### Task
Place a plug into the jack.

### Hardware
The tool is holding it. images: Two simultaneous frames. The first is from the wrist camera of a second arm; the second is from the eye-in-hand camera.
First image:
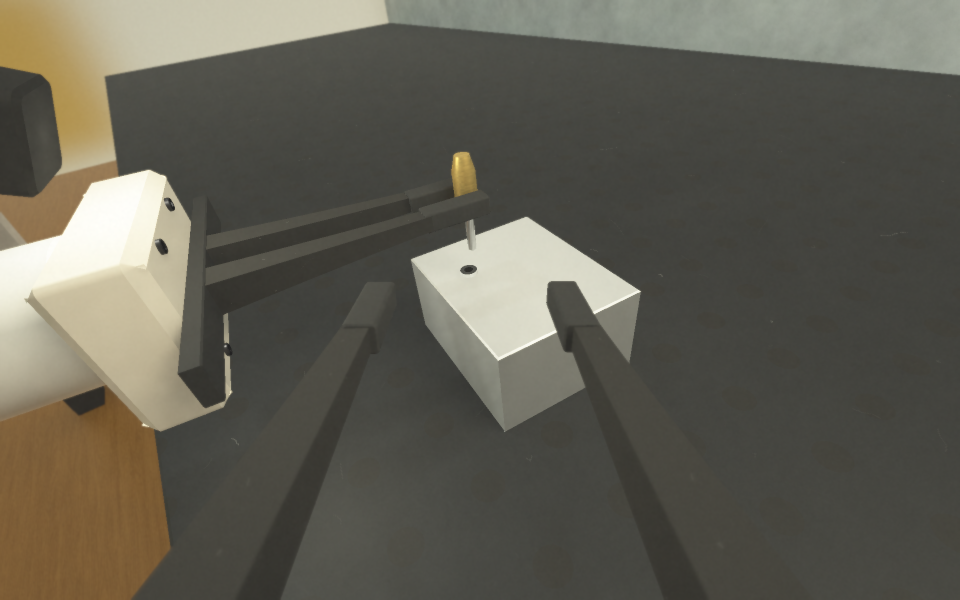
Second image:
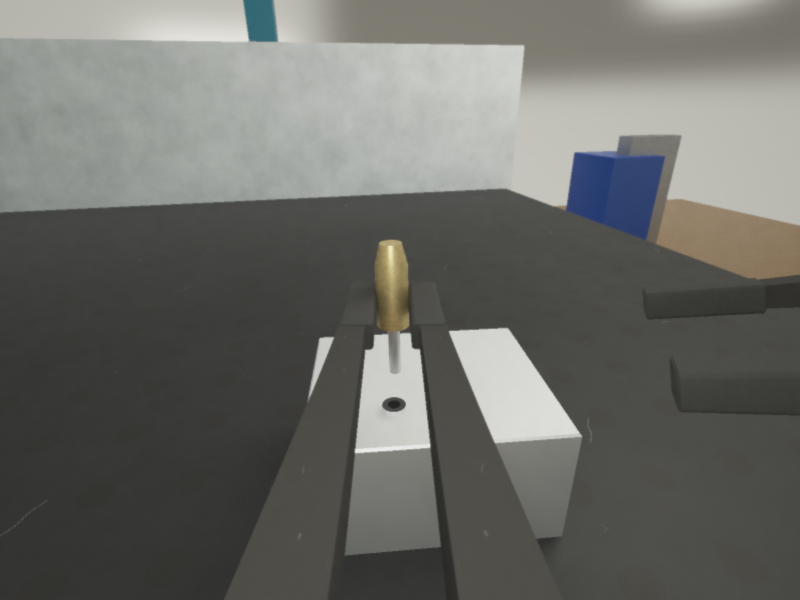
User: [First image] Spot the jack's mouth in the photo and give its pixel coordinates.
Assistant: x=468, y=269

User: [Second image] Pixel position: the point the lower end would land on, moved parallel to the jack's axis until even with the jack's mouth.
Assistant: x=395, y=398

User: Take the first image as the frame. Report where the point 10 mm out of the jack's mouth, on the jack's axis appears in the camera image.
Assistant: x=466, y=252

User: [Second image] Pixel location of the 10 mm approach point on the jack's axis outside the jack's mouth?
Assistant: x=393, y=379

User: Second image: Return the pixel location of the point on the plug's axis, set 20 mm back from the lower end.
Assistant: x=393, y=318

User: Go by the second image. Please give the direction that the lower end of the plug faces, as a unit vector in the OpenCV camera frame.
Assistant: [0.03, 0.92, 0.40]

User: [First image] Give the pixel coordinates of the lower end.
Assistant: x=472, y=249

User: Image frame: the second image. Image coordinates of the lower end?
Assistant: x=395, y=372

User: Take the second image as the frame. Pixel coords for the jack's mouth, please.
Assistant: x=394, y=404

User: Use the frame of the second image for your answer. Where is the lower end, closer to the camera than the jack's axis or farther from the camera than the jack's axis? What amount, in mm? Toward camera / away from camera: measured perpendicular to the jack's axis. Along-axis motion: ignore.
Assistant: 3.1 mm farther

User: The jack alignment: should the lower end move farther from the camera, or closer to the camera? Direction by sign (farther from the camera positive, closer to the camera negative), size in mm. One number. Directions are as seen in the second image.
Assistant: -3.1

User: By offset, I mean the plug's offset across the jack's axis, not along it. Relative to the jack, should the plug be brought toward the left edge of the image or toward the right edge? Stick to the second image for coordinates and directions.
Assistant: It should be brought toward the left edge.

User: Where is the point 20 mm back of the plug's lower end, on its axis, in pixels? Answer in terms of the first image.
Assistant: x=468, y=210

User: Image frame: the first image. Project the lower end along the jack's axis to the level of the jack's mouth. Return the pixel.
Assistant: x=475, y=268
